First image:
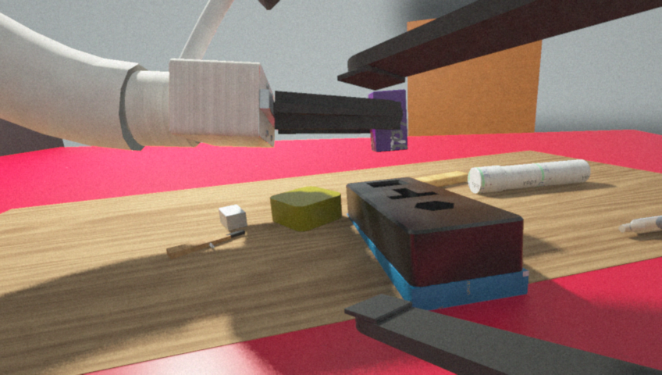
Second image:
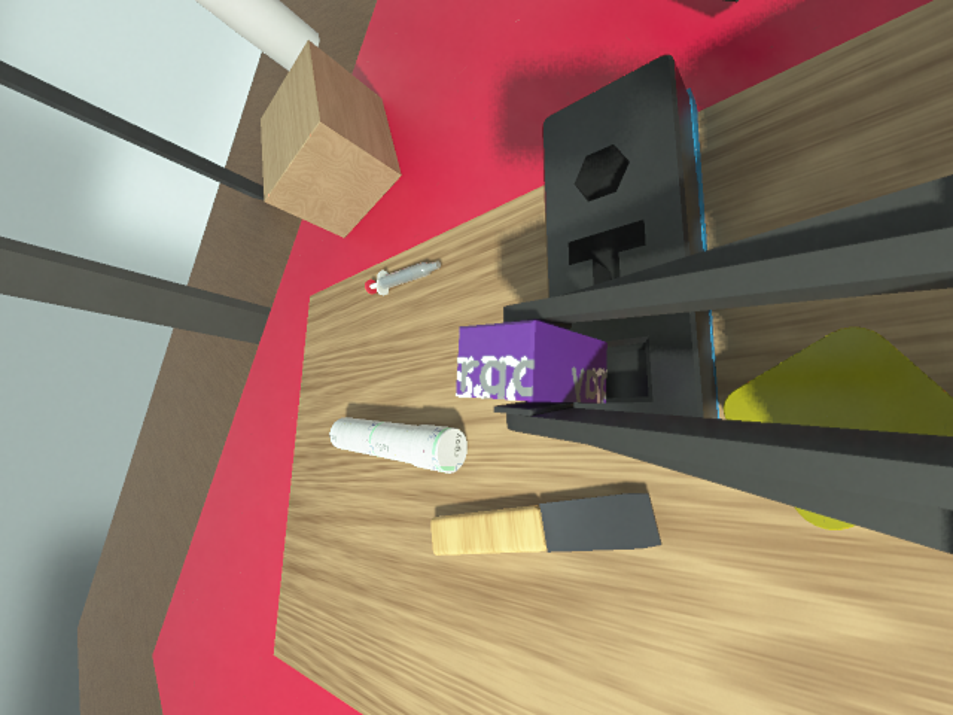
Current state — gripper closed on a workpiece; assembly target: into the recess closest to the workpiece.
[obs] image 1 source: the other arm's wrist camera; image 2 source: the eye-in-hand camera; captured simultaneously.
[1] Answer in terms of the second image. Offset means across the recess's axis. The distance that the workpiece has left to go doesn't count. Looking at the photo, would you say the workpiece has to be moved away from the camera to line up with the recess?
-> No

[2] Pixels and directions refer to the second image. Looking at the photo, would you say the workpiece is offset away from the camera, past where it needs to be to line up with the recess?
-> Yes

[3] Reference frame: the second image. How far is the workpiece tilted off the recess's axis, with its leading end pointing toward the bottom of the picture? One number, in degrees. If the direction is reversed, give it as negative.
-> 0

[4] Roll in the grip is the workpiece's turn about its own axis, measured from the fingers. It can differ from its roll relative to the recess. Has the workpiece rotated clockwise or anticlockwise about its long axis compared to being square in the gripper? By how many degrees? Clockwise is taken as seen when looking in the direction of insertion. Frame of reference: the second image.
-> 0°

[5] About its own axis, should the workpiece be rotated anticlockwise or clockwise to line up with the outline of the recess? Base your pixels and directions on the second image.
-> anticlockwise

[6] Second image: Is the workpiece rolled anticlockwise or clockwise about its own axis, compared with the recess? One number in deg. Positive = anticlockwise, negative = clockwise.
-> -5

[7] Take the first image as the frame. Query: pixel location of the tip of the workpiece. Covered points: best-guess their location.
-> (389, 150)

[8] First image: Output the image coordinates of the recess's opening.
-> (387, 183)

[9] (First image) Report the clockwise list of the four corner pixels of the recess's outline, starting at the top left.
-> (368, 183), (398, 180), (407, 183), (375, 187)

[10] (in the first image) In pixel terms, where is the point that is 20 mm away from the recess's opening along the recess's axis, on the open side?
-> (386, 158)

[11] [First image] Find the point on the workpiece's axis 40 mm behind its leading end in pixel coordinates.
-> (386, 99)

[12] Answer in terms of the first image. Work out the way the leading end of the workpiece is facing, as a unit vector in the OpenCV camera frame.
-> [0.08, 0.98, 0.17]

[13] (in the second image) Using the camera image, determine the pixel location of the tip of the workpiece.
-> (572, 372)

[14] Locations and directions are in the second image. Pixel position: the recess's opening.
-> (611, 371)

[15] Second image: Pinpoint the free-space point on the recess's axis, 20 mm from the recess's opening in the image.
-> (589, 367)

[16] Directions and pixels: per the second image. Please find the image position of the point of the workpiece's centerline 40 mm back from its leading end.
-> (504, 362)

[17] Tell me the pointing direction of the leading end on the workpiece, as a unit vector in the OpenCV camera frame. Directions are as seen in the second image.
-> [0.64, 0.09, 0.77]

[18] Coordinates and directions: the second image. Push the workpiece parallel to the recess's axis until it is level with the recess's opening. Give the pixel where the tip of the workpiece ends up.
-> (603, 377)

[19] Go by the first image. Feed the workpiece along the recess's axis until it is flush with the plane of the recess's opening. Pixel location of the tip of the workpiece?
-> (390, 182)

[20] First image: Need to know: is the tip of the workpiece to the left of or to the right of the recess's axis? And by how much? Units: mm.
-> right, 3 mm

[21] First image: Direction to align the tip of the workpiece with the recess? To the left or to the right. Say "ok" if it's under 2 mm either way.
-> left
